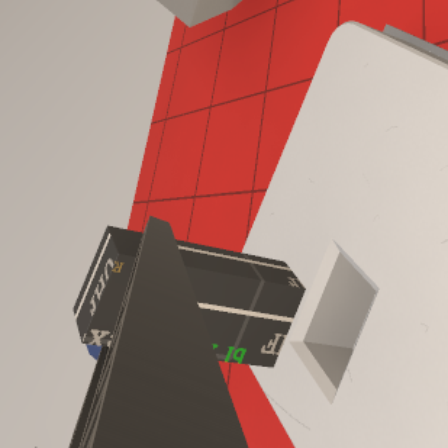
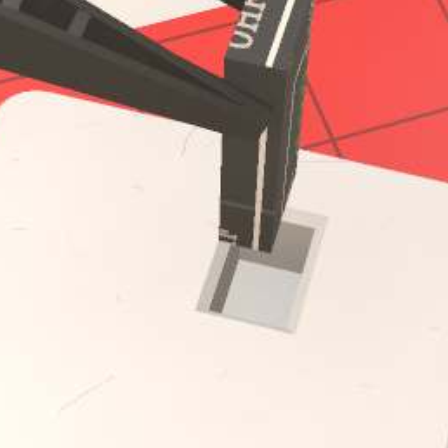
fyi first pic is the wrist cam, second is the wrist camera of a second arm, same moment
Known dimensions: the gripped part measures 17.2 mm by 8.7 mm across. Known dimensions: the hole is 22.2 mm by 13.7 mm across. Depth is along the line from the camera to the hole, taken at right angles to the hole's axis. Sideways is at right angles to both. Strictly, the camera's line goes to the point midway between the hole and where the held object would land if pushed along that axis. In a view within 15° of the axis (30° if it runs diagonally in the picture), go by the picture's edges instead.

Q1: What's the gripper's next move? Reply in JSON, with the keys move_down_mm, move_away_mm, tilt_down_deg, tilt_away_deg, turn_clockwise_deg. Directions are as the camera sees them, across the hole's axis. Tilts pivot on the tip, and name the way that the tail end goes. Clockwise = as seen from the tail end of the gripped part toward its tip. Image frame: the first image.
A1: {"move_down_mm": -0.9, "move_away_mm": 1.4, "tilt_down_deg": 0, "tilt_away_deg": 0, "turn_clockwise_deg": 0}
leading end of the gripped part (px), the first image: (279, 313)
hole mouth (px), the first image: (331, 316)
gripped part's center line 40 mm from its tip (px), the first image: (104, 284)
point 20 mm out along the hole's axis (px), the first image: (256, 304)
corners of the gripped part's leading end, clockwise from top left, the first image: (285, 261), (306, 288), (273, 368), (254, 336)
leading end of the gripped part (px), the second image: (258, 207)
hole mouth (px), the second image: (263, 262)
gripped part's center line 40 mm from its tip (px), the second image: (270, 30)
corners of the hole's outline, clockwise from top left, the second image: (241, 204), (316, 222), (286, 322), (208, 304)
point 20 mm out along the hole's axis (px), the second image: (269, 190)
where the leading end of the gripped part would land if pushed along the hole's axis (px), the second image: (254, 259)
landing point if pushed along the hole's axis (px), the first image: (335, 322)
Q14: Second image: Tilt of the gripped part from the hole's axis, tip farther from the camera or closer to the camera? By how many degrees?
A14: 0°
